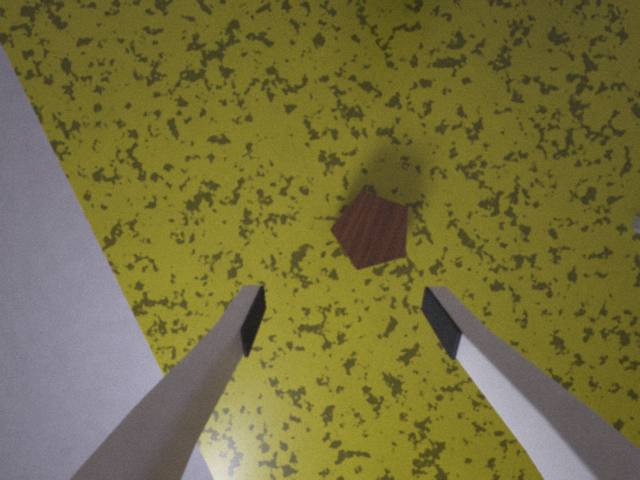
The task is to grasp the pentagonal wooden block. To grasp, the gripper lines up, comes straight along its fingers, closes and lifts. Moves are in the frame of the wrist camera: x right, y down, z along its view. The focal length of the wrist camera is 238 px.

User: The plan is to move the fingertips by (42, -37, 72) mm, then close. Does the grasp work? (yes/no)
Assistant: no

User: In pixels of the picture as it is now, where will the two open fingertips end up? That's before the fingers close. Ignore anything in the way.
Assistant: (336, 230) and (435, 231)

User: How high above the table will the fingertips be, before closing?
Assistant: 11 mm

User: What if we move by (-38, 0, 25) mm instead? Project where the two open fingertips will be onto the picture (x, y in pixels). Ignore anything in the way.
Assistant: (214, 287) and (344, 288)

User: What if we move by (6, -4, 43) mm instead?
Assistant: (287, 276) and (404, 277)

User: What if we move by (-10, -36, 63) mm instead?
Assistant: (270, 231) and (374, 232)

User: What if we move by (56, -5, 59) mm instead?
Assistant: (355, 271) and (462, 272)

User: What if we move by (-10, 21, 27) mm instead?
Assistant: (259, 319) and (387, 321)

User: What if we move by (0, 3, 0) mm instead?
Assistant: (265, 302) and (422, 303)

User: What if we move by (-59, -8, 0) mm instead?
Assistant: (151, 280) and (306, 281)
